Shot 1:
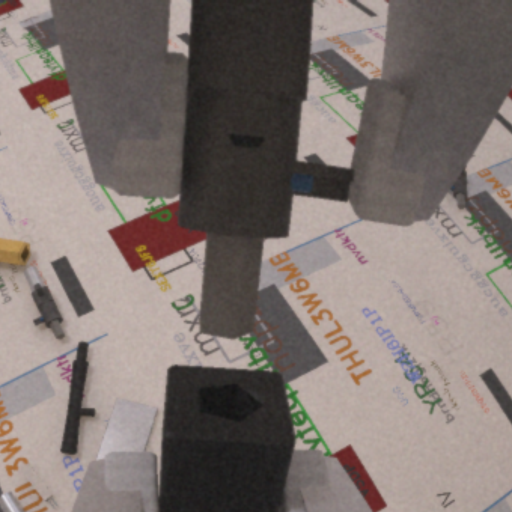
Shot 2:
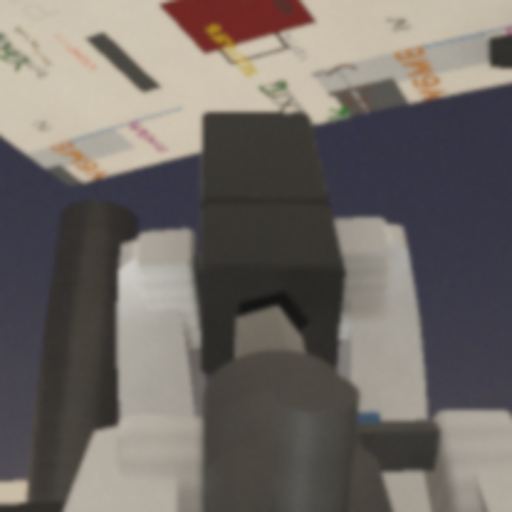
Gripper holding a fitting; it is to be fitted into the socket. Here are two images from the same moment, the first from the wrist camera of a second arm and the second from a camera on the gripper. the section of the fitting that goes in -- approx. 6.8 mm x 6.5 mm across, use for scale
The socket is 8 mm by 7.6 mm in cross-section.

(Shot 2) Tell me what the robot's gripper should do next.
Tilt the fitting's back end 2° left and 10° away from the camera, pivoting on its tip. Shift the fitting 0.7 mm right and 4.0 mm away from the camera. Then guide it straight in.
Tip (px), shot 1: (223, 329)
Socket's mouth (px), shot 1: (228, 399)
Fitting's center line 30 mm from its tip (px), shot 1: (246, 71)
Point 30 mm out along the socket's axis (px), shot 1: (255, 145)
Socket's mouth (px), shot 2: (270, 324)
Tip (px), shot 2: (264, 336)
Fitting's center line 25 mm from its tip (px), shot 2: (289, 487)
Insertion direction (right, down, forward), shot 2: [0.00, -0.63, 0.78]
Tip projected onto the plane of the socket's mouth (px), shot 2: (261, 294)
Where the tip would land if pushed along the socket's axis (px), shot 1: (217, 380)
